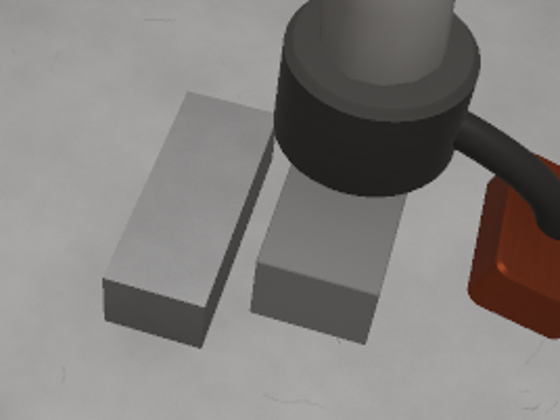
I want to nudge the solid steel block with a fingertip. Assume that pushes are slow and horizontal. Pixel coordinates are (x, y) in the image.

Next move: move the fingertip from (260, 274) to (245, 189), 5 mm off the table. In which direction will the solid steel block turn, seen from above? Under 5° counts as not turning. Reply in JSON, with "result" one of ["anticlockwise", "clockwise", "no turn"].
{"result": "anticlockwise"}
